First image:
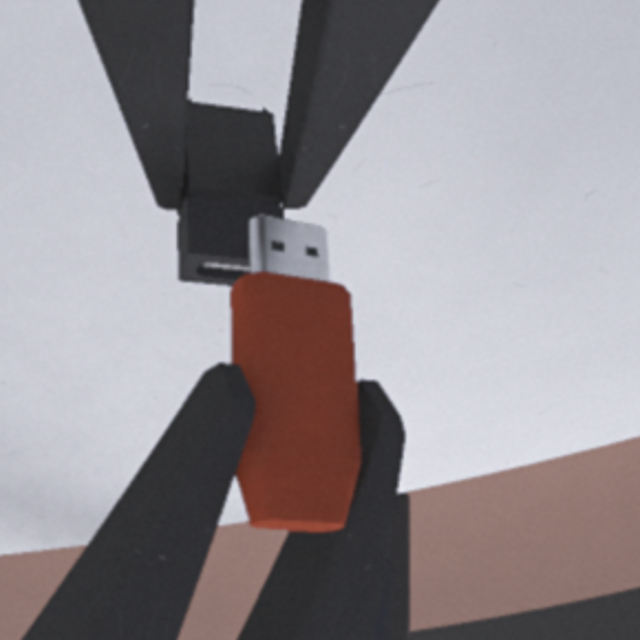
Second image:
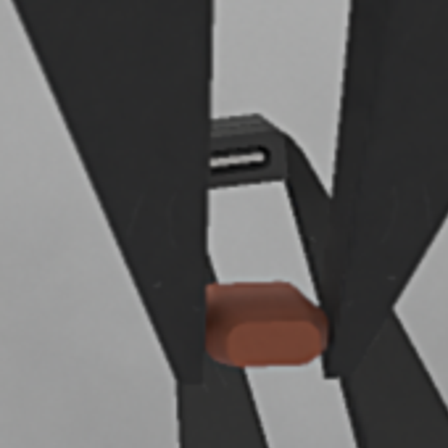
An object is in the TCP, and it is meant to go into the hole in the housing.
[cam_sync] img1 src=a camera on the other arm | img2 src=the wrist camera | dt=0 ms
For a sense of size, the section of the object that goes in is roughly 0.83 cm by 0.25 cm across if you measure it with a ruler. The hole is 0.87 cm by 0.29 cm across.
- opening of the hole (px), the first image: (233, 272)
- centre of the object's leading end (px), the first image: (288, 225)
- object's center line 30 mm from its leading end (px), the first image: (297, 524)
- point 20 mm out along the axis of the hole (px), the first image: (241, 434)
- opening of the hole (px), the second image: (235, 160)
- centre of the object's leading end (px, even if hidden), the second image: (242, 298)
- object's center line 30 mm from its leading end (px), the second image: (274, 344)
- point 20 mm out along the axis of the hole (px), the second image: (253, 185)
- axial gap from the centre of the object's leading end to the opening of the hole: 3.8 mm
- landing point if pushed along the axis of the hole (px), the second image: (239, 291)
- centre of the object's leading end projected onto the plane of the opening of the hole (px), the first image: (285, 194)
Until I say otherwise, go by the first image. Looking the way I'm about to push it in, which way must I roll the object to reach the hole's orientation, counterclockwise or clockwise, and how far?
Counterclockwise, 5°.
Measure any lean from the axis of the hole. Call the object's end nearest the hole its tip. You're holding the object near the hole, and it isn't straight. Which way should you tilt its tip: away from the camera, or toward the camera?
away
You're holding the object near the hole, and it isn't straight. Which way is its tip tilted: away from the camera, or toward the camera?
toward
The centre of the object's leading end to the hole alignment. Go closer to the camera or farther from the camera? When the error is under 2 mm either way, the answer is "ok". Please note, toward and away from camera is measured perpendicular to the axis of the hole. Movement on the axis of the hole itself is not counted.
farther
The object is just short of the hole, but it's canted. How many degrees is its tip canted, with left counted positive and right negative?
-3°
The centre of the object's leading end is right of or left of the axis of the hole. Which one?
right
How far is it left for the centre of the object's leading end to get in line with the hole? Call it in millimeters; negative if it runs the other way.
6.3
